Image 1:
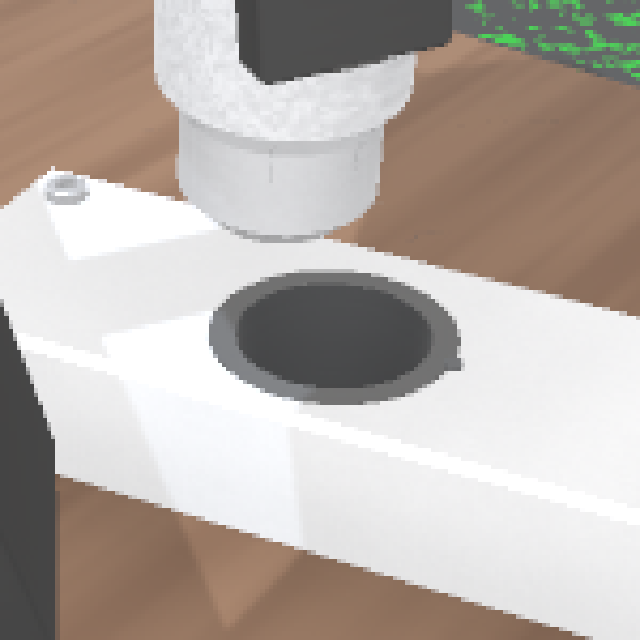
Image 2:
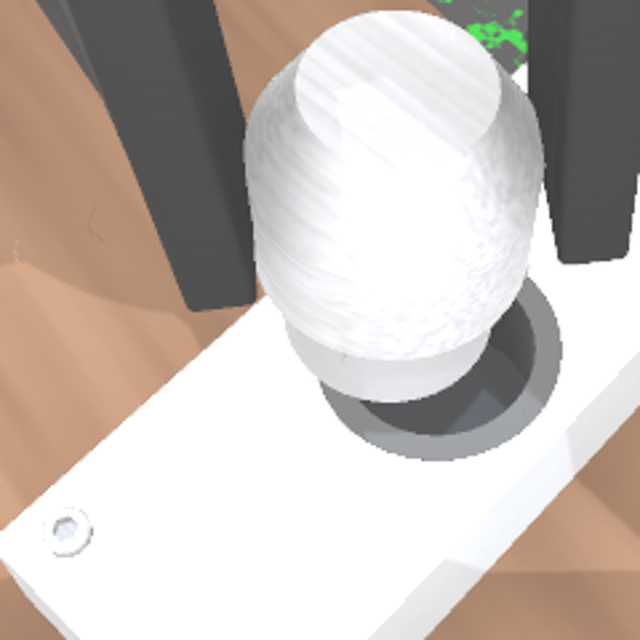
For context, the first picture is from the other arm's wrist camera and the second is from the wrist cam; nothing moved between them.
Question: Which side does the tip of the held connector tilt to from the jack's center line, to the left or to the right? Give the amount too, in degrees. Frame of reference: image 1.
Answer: Left, 2°
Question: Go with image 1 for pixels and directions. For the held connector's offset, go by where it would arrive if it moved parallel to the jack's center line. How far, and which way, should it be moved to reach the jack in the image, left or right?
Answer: 6 mm right
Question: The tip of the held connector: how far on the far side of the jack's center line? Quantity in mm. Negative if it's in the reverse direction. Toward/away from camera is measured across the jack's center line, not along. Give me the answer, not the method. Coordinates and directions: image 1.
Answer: 2
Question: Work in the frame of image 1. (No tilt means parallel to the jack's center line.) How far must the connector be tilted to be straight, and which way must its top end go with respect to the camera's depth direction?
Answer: 5 degrees, top end away from the camera
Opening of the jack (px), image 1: (334, 334)
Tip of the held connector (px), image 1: (277, 204)
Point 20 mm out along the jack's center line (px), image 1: (341, 149)
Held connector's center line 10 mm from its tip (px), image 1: (282, 112)
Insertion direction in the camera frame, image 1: [-0.05, 0.81, 0.59]
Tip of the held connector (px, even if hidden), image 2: (387, 324)
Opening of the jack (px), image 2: (438, 347)
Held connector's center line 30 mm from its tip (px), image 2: (396, 120)
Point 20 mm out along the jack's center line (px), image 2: (429, 236)
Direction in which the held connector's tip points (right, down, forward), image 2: [-0.03, 0.60, 0.80]
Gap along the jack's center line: 13 mm
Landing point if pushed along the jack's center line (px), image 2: (395, 391)
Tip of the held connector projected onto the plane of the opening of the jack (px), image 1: (275, 319)
